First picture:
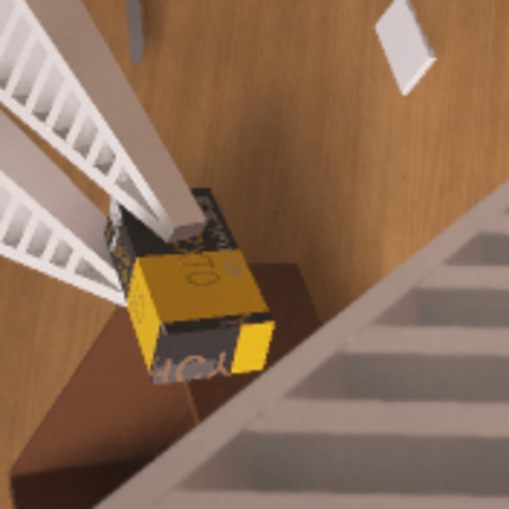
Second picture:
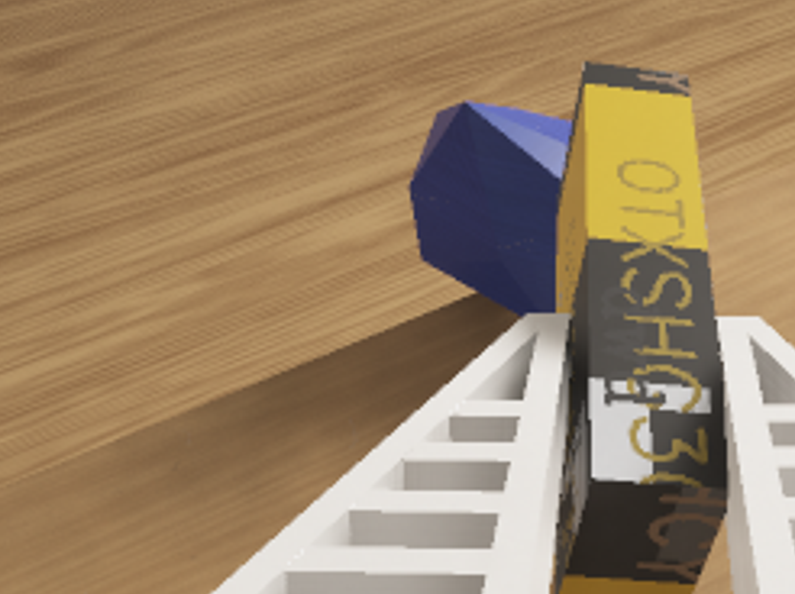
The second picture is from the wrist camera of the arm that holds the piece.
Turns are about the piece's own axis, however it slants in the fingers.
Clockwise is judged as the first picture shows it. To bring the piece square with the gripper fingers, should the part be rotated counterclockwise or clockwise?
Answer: Clockwise
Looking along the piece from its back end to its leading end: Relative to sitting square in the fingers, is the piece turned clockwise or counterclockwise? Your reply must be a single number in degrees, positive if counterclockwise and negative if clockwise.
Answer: -10
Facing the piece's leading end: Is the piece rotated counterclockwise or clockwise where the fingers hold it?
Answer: Counterclockwise
